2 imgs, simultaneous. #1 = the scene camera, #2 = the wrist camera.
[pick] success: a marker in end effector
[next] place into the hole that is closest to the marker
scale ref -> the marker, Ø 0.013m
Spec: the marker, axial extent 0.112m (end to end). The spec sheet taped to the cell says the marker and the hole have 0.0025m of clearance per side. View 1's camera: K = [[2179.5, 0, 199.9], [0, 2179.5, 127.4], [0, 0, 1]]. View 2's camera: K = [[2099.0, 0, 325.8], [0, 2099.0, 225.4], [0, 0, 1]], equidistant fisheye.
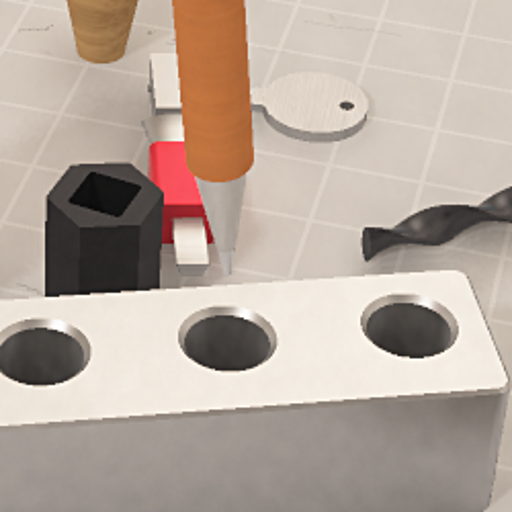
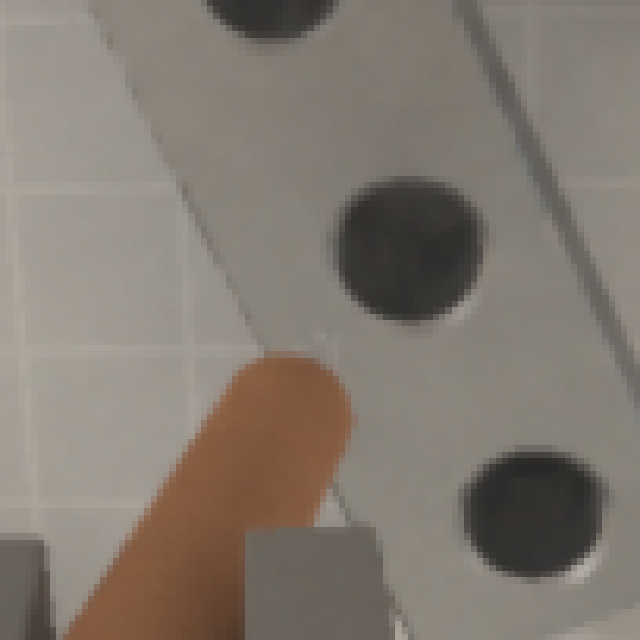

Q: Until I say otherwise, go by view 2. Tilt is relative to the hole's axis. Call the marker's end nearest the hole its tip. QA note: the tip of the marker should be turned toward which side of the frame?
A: Left
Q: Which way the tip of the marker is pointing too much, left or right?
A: It points too much to the right.
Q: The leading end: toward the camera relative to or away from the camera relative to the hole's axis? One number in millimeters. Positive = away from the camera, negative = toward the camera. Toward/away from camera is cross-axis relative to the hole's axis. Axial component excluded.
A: 1.6
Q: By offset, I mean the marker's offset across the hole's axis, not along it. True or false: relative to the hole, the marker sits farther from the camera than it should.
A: True
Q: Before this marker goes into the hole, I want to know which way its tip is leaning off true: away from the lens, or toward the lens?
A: Away from the lens
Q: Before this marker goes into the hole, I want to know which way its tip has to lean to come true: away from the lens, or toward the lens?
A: Toward the lens
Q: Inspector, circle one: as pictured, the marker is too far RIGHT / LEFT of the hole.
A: Left
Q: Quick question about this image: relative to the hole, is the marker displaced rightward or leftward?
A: It's displaced leftward.
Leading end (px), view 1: (228, 273)
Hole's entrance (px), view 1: (227, 338)
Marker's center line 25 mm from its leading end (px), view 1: (221, 178)
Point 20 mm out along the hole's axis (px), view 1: (233, 263)
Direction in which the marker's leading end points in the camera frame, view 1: [0.06, 0.77, 0.64]
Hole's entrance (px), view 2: (408, 257)
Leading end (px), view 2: (331, 334)
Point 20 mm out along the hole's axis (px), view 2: (405, 315)
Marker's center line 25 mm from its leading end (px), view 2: (294, 402)
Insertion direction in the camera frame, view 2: [0.05, -0.31, 0.95]
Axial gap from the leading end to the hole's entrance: 24.2 mm
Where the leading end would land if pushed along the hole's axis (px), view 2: (341, 263)
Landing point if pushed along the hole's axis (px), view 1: (221, 363)
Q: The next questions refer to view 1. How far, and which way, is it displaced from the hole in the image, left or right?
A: 0.9 mm left
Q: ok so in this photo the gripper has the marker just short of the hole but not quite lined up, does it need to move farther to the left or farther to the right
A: farther to the right
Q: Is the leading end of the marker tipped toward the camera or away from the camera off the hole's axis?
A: Away
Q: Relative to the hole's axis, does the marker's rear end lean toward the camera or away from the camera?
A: Toward
